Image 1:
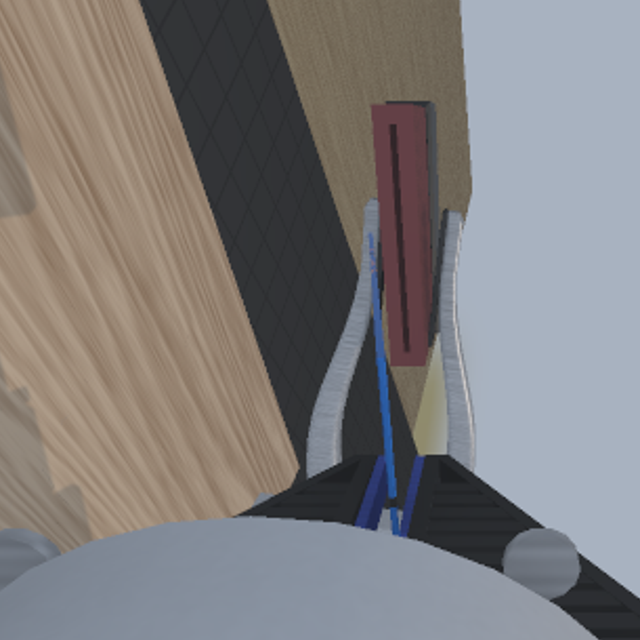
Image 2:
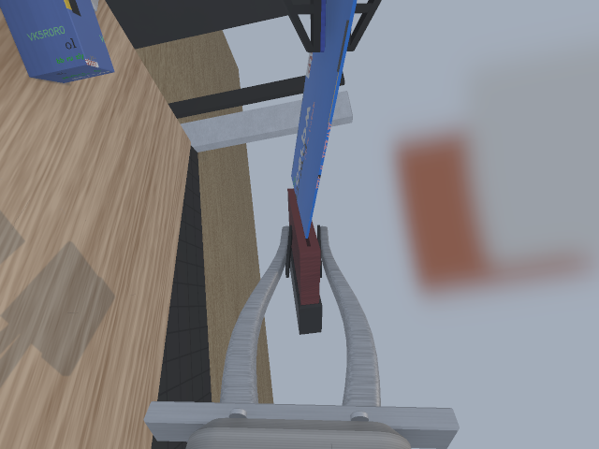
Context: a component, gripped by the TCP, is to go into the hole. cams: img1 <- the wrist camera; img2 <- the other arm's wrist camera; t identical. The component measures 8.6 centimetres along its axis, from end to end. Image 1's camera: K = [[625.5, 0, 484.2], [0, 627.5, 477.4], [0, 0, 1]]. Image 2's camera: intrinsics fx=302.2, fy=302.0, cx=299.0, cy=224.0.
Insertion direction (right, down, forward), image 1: [0.00, -0.49, 0.87]

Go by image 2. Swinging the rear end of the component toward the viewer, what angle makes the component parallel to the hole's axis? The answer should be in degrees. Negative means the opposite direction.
1
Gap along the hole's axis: 20.0 mm
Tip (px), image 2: (298, 202)
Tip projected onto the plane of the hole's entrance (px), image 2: (298, 238)
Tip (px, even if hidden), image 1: (380, 350)
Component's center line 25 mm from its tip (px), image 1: (383, 388)

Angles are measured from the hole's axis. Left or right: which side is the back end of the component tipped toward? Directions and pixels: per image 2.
Right

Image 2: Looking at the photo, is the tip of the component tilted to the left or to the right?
To the left.
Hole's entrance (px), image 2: (301, 214)
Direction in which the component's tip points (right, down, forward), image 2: [-0.15, 0.82, 0.55]
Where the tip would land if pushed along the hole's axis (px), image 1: (391, 327)

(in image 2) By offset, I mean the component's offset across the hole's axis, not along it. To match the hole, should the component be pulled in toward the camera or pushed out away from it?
Pushed out
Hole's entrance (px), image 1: (400, 247)
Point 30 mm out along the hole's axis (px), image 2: (300, 162)
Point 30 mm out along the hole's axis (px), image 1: (384, 272)
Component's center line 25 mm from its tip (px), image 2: (307, 148)

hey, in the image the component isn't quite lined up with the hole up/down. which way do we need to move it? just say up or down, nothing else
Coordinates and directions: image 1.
up
